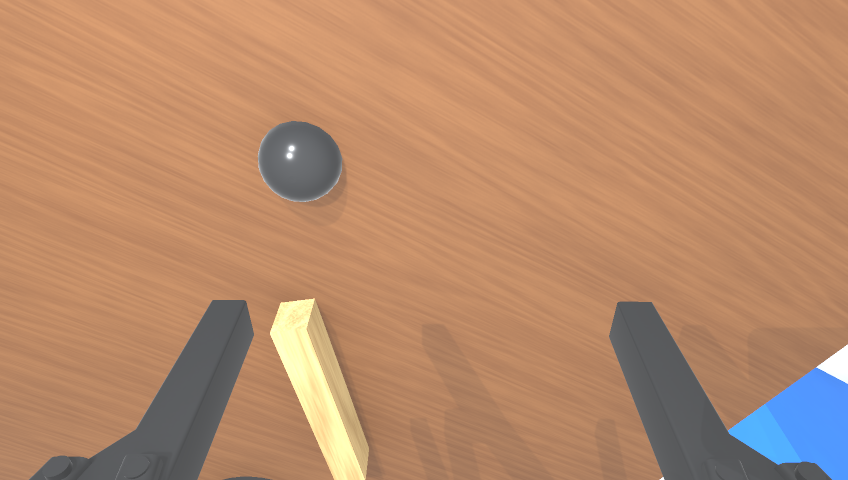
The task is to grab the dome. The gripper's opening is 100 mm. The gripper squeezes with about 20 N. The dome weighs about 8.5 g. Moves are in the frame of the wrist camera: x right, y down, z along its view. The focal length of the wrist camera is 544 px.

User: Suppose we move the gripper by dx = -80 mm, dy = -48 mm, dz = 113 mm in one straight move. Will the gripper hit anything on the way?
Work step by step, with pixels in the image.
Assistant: Path of the gripper's tip: (430, 319) to (263, 186)
Height above the table: 114 mm to -5 mm
After 140 mm, a finger hits the table at (158, 177).
Answer: Yes

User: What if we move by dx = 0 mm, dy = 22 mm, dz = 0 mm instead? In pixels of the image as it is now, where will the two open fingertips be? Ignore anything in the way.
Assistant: (250, 397) and (612, 400)

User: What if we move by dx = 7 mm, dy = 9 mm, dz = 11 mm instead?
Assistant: (287, 342) and (624, 344)

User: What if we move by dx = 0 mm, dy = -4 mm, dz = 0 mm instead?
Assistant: (250, 304) and (612, 305)

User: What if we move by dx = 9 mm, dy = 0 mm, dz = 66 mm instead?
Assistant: (326, 294) and (577, 295)

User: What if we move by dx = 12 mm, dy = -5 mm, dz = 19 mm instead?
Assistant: (307, 294) and (629, 295)

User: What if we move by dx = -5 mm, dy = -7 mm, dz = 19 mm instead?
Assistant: (255, 288) and (577, 290)

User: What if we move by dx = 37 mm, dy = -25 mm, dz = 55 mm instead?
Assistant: (395, 231) and (661, 232)

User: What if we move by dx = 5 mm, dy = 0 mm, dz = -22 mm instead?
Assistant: (239, 332) and (665, 334)
